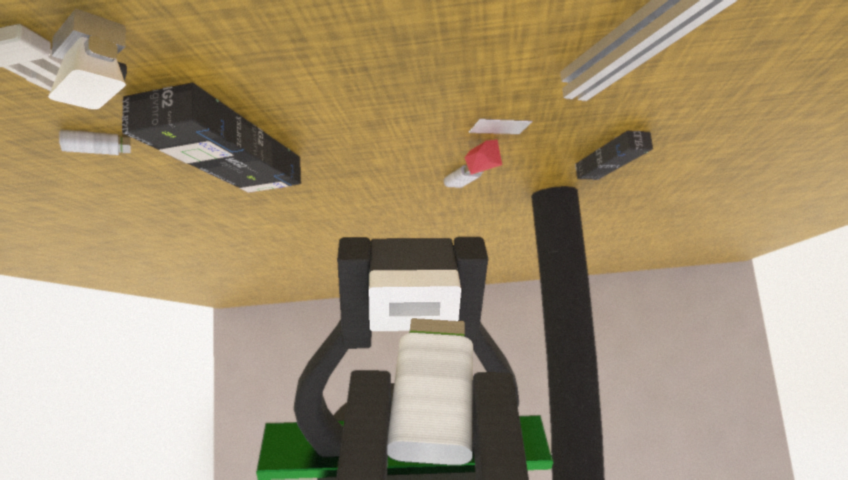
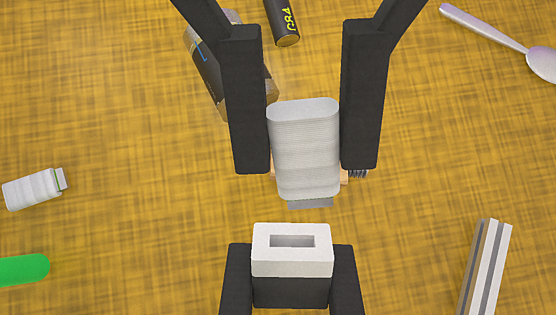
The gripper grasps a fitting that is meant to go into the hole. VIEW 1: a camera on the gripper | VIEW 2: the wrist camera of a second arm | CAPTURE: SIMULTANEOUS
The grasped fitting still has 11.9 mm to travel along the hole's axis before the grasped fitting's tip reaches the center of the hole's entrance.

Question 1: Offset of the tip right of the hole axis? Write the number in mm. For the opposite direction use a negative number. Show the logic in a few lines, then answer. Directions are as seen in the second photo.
Tip at (310, 202), hole at (292, 240)
Gap along the axis ≈ 11.9 mm
Pushed straight in, it lands at (308, 230)
Its miss has a component of 15.2 px right
Scale that way ≈ 3.09 px/mm
Offset = 15.2 / 3.09 = 4.9 mm
Final answer: 4.9
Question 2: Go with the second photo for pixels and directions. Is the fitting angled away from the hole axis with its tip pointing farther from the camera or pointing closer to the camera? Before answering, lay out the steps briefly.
If it were straight, the fitting would be seen about 49° from end-on
It's seen about 41° from end-on
Its back end leans 49 - 41 = 8° closer to the camera, so its tip points farther from the camera
Final answer: farther
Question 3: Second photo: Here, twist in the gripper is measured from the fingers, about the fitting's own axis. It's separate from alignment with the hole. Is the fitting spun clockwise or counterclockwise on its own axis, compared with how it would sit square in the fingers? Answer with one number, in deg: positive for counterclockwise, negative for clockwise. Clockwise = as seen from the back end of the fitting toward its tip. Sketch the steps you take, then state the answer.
Across its tip, its midline runs from (288, 204) to (331, 200)
Square in the fingers, that would run from (288, 204) to (331, 201)
So it's rolled about 0°
Final answer: 0
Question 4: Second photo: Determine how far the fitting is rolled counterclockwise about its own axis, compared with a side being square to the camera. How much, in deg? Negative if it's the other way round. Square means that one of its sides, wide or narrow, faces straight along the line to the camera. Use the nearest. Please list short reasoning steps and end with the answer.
Across its tip, its midline runs from (288, 204) to (331, 200)
Square to the camera, that would run from (288, 204) to (331, 201)
So it's rolled about 0°
Final answer: 0
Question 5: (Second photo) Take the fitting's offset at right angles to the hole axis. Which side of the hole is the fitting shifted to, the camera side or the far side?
The far side, 5.2 mm.
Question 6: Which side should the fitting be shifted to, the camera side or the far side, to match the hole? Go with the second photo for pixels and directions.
The camera side, 5.2 mm.
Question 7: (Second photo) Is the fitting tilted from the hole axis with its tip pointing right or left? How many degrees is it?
right, 6 deg
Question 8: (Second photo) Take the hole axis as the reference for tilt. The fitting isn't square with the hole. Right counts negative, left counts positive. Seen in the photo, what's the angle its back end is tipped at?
6°
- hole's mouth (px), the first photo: (414, 309)
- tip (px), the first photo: (437, 325)
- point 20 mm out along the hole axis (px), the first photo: (418, 361)
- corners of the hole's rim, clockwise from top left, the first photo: (389, 302), (440, 301), (439, 315), (388, 316)
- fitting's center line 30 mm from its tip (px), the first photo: (430, 429)
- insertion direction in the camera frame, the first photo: [-0.07, -0.56, 0.83]
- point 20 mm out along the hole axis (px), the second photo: (294, 192)
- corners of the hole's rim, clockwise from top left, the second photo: (269, 234), (314, 235), (315, 247), (269, 246)
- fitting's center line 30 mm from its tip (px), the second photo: (303, 126)
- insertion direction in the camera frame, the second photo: [-0.02, 0.83, 0.56]
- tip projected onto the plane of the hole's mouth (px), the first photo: (434, 295)
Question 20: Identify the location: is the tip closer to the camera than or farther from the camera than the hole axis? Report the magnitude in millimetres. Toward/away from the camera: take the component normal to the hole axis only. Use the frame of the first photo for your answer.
closer, 4.2 mm
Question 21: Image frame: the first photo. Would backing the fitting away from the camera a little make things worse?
No
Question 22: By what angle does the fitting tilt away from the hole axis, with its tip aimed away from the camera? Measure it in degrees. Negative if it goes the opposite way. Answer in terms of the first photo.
-7
